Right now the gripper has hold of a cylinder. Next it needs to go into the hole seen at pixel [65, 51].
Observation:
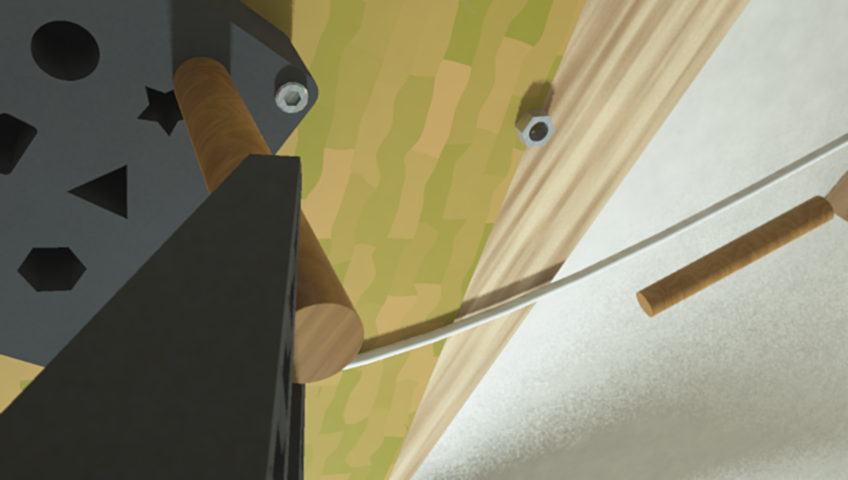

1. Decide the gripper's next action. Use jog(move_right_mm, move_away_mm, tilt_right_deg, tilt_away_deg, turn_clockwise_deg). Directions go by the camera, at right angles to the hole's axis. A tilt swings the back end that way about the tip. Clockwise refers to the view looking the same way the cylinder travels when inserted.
jog(-23.4, -6.0, -3, 2, 0)
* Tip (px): (202, 84)
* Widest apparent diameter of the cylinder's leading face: 58 px
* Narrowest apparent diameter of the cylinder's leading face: 53 px
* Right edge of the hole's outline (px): (99, 51)
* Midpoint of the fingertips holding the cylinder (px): (280, 222)
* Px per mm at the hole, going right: 6.2
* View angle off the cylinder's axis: 21°
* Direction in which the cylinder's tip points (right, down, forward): [-0.39, -0.52, 0.76]
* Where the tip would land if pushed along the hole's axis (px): (202, 83)
